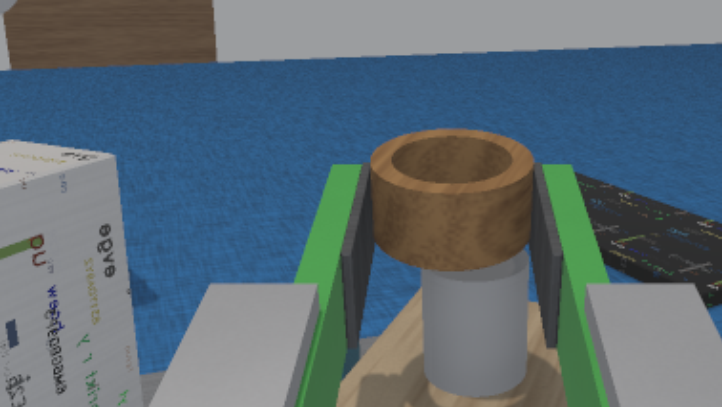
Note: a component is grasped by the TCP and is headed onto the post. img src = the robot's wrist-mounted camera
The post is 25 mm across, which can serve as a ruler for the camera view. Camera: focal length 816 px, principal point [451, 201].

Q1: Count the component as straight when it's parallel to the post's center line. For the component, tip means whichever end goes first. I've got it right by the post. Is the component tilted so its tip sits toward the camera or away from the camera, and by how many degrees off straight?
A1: Tip away from the camera, 5°
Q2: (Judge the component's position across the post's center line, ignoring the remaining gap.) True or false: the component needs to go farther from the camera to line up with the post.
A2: True
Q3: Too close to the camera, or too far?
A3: Too close.
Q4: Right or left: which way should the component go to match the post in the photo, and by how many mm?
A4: Right, 5 mm
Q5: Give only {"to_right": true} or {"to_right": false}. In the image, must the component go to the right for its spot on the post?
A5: {"to_right": true}
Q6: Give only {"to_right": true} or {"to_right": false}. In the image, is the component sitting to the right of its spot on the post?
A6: {"to_right": false}
